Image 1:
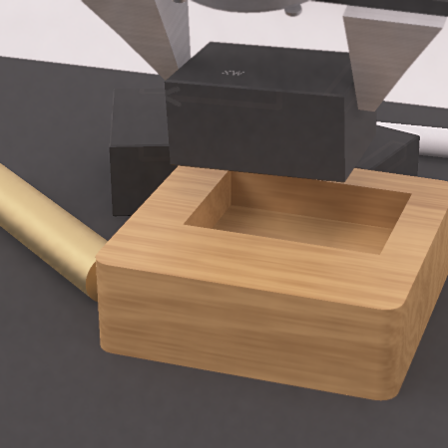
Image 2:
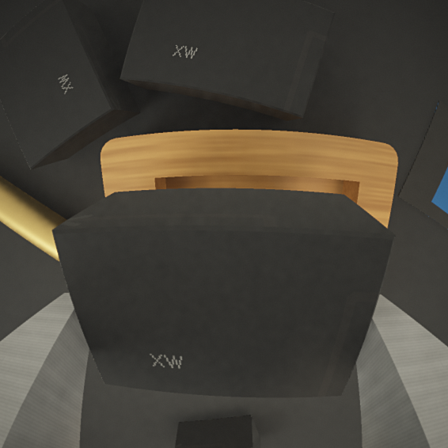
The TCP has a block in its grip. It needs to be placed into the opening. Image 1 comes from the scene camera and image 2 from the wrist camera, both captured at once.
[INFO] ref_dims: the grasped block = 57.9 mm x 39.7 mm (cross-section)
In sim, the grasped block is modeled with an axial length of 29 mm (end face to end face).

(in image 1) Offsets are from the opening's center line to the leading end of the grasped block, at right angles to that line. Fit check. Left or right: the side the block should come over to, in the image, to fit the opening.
Right
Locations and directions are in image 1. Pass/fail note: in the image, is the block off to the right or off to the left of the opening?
Off to the left
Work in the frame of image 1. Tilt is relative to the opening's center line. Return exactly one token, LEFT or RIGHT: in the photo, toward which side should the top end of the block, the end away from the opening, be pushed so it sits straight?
RIGHT
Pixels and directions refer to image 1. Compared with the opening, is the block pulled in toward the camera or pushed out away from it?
Pushed out
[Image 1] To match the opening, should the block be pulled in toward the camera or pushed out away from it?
Pulled in
